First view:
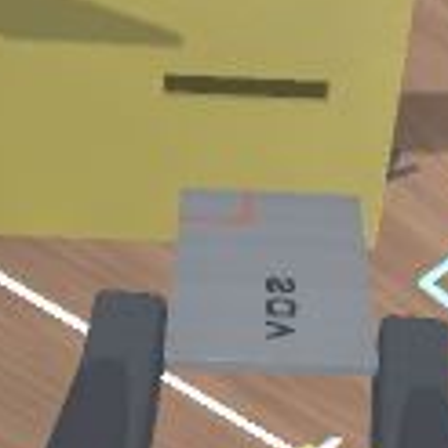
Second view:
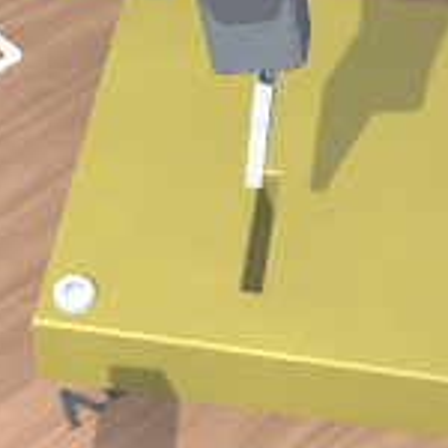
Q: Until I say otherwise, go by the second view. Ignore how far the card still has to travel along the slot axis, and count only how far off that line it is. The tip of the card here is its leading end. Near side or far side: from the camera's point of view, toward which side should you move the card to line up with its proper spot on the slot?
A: Far side
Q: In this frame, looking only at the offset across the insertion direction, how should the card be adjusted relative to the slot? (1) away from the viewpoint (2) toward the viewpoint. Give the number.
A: 1
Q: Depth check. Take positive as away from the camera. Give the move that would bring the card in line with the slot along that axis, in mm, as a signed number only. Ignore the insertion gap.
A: +4
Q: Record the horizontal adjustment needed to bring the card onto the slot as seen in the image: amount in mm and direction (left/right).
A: 1 mm right
